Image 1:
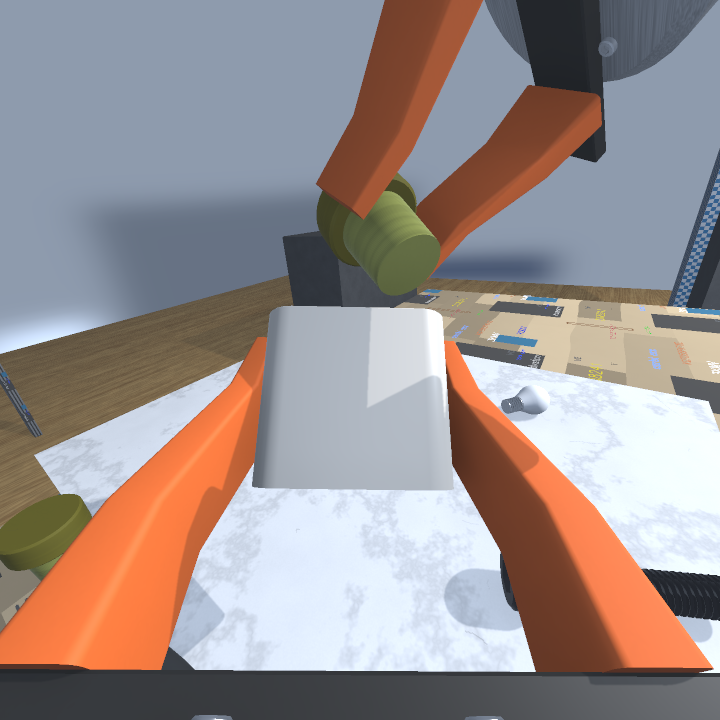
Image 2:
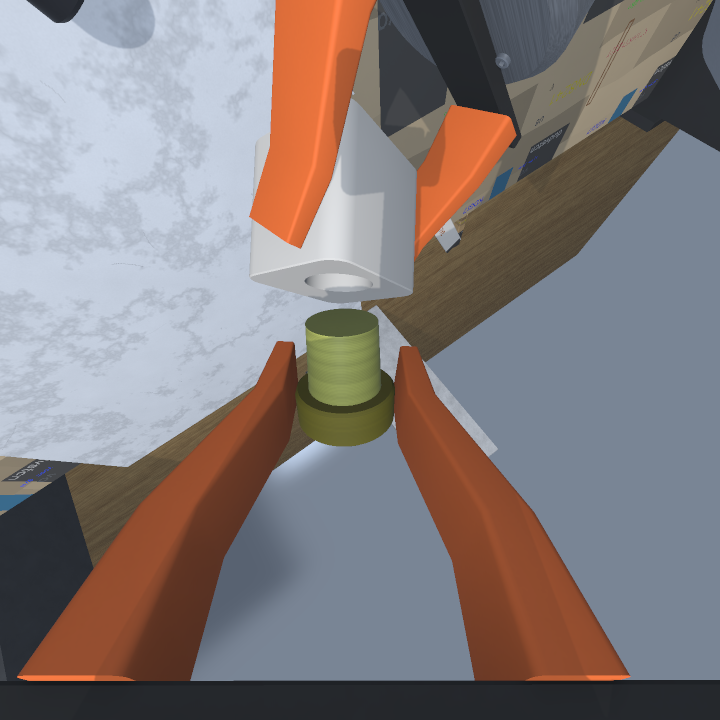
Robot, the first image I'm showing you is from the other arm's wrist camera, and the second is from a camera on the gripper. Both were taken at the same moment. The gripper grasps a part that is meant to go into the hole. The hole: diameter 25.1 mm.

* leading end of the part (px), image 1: (409, 267)
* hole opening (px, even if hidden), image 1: (365, 330)
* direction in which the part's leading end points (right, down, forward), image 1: [0.44, 0.75, -0.50]
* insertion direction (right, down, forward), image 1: [-0.01, 0.96, -0.29]
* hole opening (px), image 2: (339, 283)
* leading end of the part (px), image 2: (342, 321)
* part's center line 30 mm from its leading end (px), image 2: (345, 399)
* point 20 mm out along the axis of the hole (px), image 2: (336, 337)
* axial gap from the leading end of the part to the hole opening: 17 mm
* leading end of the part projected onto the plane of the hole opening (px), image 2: (344, 268)
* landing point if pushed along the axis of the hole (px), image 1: (411, 315)
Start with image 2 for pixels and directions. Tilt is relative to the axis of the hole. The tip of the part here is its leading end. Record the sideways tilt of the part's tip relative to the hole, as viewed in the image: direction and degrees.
Left, 5°
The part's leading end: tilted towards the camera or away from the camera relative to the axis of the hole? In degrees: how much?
towards, 31°
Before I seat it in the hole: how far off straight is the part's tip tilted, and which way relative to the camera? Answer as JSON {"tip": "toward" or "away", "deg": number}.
{"tip": "toward", "deg": 31}
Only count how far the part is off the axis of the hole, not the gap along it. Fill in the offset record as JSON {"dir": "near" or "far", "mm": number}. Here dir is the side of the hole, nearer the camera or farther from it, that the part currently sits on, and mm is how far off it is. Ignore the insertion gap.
{"dir": "near", "mm": 18}
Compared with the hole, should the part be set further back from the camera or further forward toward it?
Further back
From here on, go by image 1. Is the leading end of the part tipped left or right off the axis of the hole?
right
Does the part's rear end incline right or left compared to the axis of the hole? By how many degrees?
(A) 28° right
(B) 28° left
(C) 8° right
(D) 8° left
B
